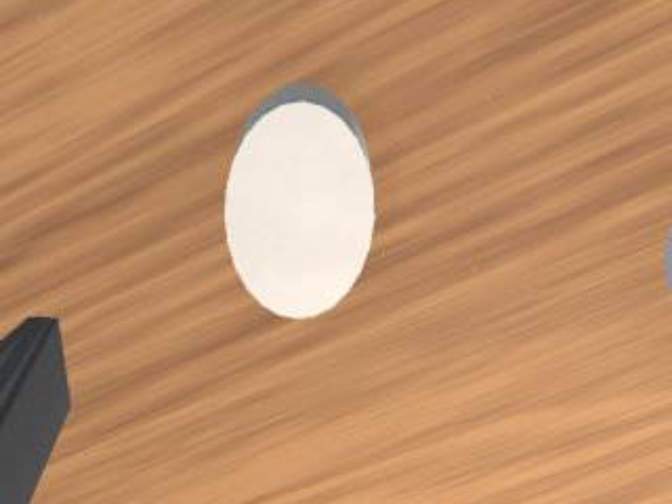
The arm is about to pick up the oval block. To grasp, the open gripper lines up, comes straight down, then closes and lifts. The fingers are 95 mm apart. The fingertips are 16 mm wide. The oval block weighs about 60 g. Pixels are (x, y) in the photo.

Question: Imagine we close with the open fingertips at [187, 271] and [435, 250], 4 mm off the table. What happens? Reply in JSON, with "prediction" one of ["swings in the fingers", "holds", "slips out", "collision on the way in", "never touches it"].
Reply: {"prediction": "holds"}
